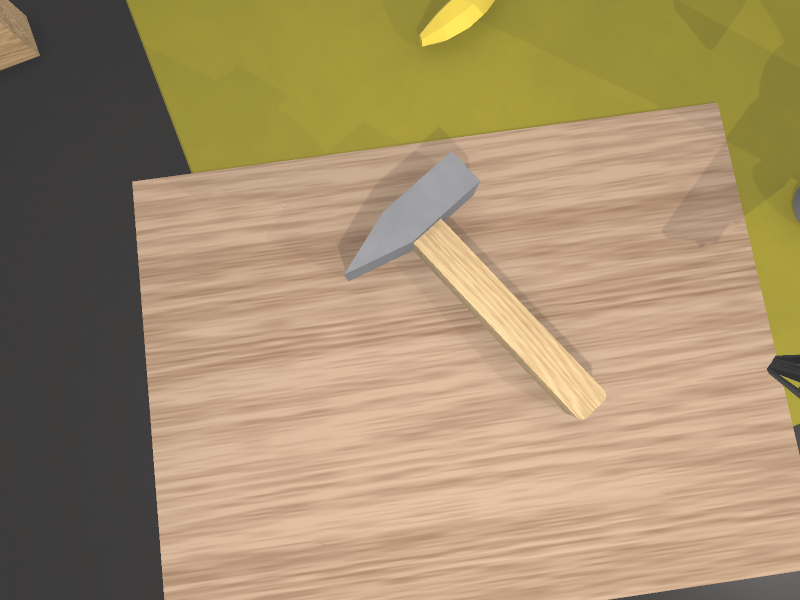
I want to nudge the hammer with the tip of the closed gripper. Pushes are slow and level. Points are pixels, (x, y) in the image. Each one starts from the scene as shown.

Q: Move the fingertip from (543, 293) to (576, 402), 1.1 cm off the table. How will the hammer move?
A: It slides, and turns clockwise by about 10° (seen from above).

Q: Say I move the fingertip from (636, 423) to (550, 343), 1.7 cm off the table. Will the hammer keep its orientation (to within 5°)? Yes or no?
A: Yes
